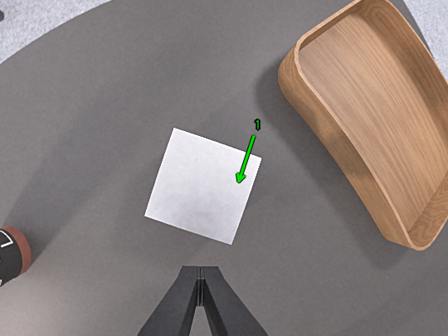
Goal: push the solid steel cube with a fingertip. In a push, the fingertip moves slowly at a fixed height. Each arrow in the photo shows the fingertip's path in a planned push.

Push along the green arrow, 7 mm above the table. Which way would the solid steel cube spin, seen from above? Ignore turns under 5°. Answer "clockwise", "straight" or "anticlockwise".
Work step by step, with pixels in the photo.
The push goes from [253, 136] to [238, 181].
In the photo, it goes mostly down.
The center of mass is at [202, 185].
The push's line passes right of the center of mass.
Pushing down, right of the center of mass, turns it clockwise.
Answer: clockwise
